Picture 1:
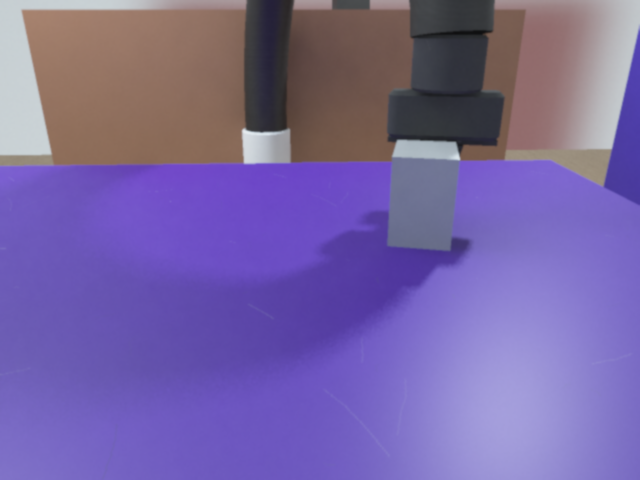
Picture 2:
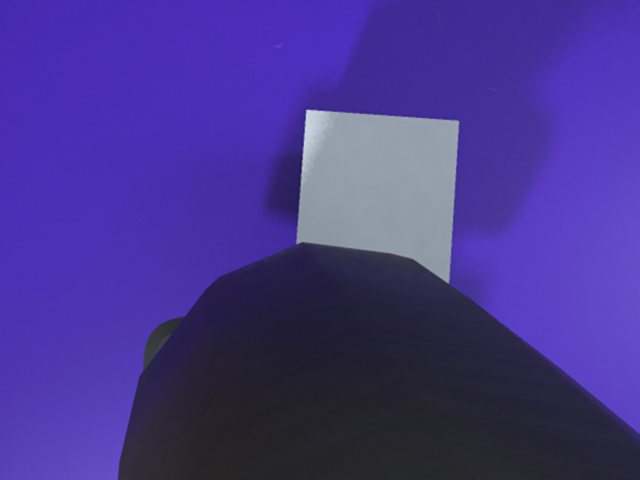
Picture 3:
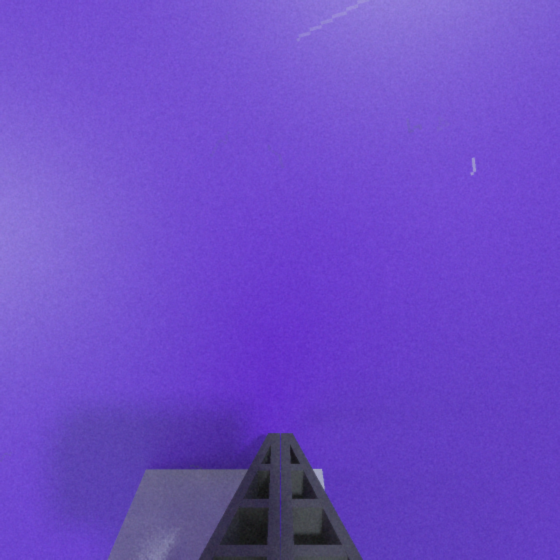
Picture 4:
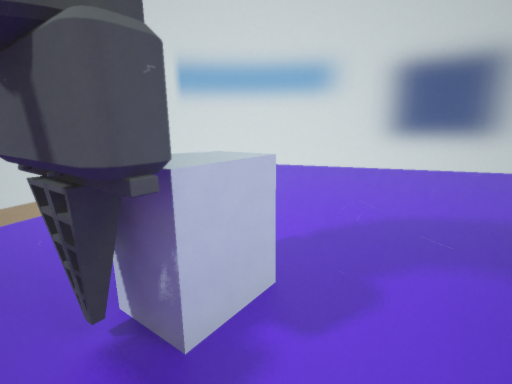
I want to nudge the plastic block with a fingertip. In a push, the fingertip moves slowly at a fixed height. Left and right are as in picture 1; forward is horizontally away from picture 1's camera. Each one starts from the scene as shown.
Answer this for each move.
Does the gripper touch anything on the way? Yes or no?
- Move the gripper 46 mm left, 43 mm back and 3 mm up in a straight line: Yes
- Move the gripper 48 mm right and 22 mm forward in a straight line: No
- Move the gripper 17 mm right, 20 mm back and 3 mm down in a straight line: Yes
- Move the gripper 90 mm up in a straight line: No
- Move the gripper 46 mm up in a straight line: No
